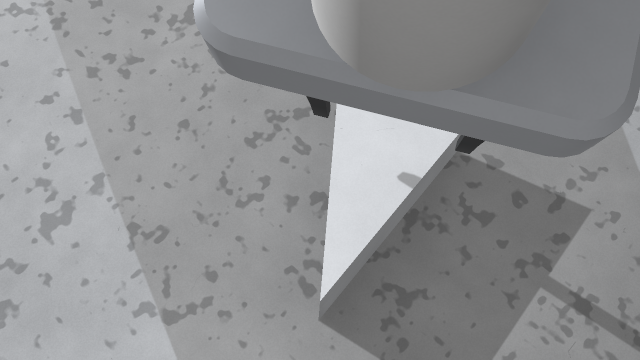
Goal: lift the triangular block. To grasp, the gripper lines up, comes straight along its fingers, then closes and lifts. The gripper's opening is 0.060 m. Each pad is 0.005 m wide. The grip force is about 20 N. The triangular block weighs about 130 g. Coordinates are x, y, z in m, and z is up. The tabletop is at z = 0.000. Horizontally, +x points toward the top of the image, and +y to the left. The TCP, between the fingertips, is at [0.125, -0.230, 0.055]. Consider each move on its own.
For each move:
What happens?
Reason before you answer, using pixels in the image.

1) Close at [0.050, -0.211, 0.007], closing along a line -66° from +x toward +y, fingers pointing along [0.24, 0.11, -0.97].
Open fingertips: [289, 343] and [402, 292]
Their height above the table: 0.007 m
Way in: clear.
Between the pads: nothing. They close 0.004 m to the side of it.
Answer: The fingers miss it, and close on air.

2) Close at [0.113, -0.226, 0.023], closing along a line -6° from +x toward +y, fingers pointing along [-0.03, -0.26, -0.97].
Open fingertips: [373, 239] and [380, 132]
Their height above the table: 0.023 m
Way in: a finger hits the triangular block at [364, 240].
Answer: A finger hits the triangular block on the way in.

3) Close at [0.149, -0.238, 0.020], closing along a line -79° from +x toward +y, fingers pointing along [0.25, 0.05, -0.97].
Open fingertips: [341, 134] and [450, 116]
Their height above the table: 0.020 m
Way in: a finger hits the triangular block at [334, 131].
Answer: A finger hits the triangular block on the way in.
